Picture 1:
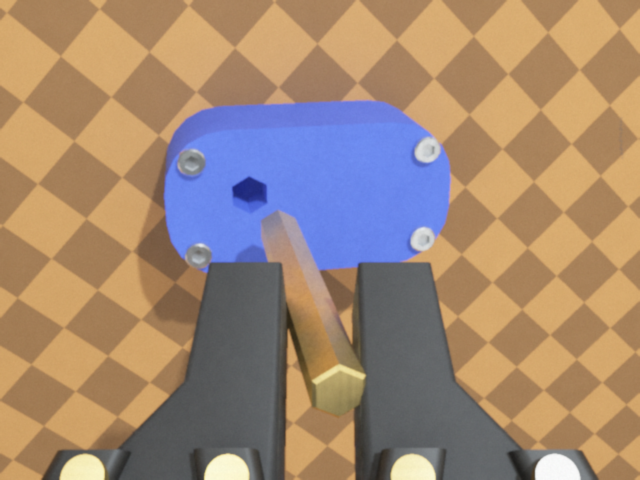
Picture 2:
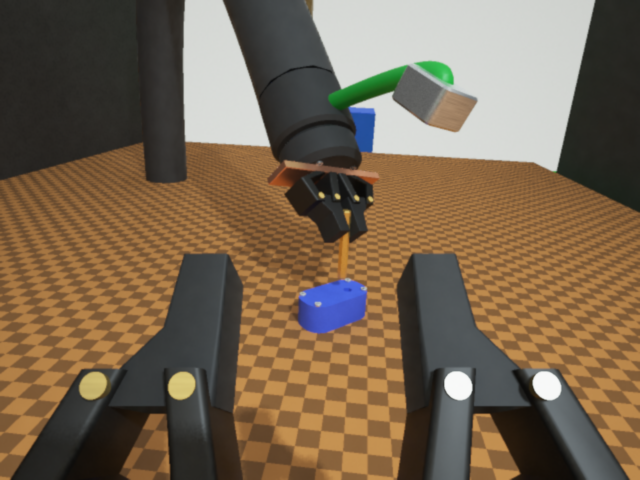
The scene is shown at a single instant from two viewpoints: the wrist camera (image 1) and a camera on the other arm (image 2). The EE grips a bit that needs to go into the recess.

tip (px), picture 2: (341, 277)

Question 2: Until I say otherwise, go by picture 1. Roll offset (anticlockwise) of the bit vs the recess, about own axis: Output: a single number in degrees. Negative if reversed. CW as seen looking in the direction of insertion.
0
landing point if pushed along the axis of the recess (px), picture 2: (340, 289)
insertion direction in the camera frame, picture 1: [-0.18, -0.37, 0.91]
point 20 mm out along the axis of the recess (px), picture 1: (260, 233)
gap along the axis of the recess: 10.4 mm

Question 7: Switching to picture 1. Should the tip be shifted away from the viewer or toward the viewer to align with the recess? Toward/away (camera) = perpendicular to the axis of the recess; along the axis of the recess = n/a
toward

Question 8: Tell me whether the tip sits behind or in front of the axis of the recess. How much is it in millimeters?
behind, 3.8 mm
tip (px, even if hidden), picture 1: (277, 227)
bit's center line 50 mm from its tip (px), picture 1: (333, 376)
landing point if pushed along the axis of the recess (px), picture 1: (271, 208)
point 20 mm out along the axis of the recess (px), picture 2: (349, 266)
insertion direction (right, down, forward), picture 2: [-0.04, 0.94, 0.34]
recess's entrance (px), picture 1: (249, 195)

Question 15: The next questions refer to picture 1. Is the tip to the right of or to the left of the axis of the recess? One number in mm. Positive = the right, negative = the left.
3.1
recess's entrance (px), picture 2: (347, 289)
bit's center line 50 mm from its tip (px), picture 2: (345, 215)

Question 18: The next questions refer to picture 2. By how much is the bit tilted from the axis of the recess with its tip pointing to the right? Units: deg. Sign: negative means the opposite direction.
0

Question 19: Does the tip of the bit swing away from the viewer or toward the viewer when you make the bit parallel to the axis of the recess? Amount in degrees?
0°

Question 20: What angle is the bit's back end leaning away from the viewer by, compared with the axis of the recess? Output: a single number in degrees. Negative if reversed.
0
